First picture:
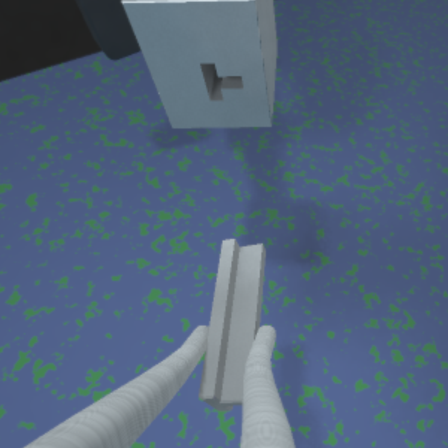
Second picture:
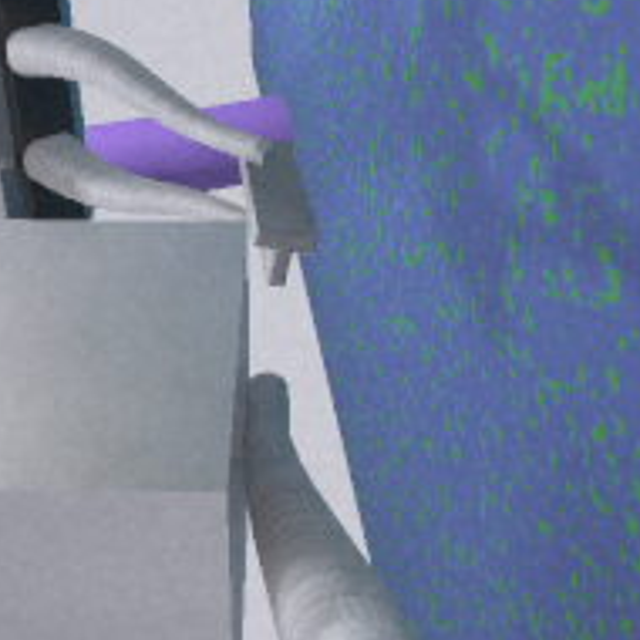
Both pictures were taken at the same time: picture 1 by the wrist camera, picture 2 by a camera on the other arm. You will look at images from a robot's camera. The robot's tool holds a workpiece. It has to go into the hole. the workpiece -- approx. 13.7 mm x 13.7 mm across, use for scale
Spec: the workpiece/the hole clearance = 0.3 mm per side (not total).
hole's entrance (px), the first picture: (223, 82)
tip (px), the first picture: (247, 248)
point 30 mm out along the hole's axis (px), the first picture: (215, 139)
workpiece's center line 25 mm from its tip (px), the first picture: (240, 304)
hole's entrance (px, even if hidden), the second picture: (123, 377)
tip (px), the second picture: (282, 260)
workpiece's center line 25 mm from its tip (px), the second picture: (271, 213)
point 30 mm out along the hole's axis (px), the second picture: (148, 285)
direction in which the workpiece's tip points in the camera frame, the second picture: [0.08, 0.55, -0.83]
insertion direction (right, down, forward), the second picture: [-0.02, 0.56, -0.83]
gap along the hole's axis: 58.1 mm
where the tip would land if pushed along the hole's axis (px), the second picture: (282, 424)
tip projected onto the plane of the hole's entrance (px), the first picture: (256, 138)

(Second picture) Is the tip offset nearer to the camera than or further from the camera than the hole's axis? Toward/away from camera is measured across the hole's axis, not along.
further

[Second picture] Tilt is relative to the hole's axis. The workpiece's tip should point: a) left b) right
a

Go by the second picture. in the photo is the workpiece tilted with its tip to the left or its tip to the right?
right

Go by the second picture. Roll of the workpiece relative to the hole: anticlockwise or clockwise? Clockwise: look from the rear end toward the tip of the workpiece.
anticlockwise
